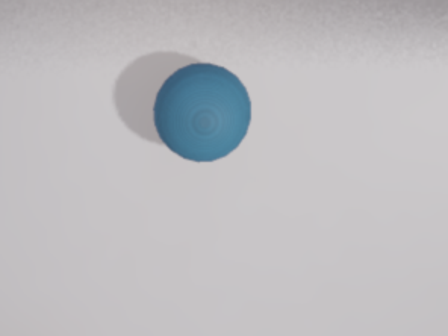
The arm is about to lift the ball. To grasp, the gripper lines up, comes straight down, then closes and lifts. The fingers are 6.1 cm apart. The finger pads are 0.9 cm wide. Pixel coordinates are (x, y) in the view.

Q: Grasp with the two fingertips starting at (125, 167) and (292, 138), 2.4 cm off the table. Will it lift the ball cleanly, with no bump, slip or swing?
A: No.
